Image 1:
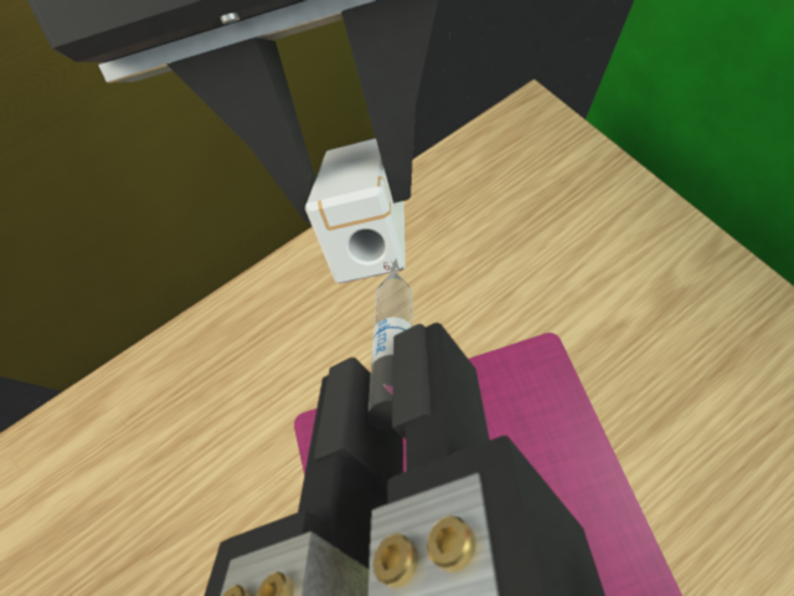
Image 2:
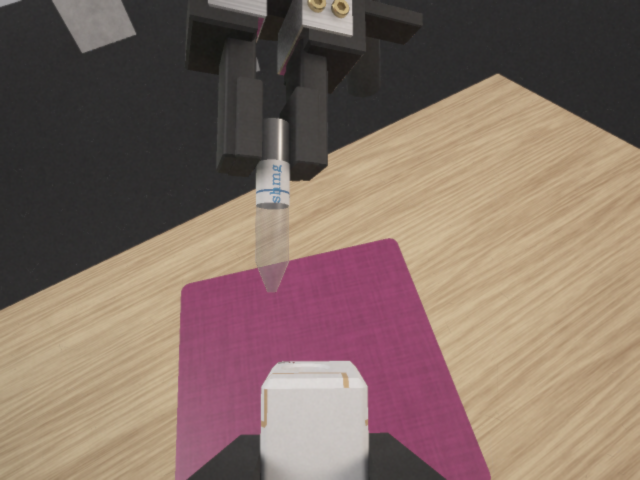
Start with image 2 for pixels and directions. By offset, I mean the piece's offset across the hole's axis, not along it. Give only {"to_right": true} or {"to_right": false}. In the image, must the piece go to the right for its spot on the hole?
{"to_right": true}
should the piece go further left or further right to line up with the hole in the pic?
further right
